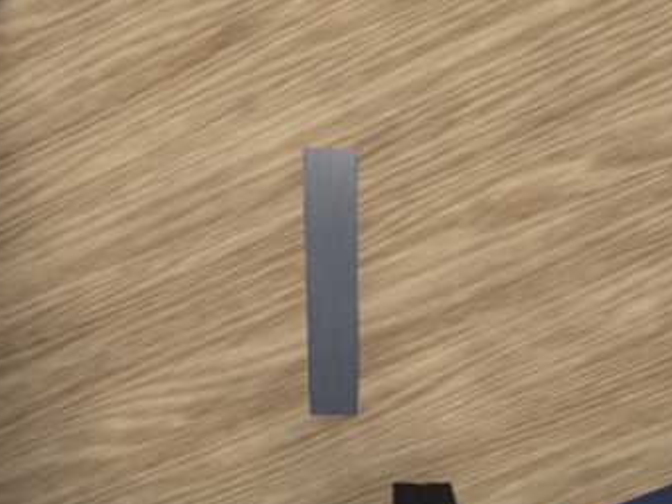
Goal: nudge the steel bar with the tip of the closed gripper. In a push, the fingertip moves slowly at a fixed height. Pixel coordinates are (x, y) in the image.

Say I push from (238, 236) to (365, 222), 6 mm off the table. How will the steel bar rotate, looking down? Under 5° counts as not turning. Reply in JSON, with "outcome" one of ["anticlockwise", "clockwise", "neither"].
{"outcome": "clockwise"}
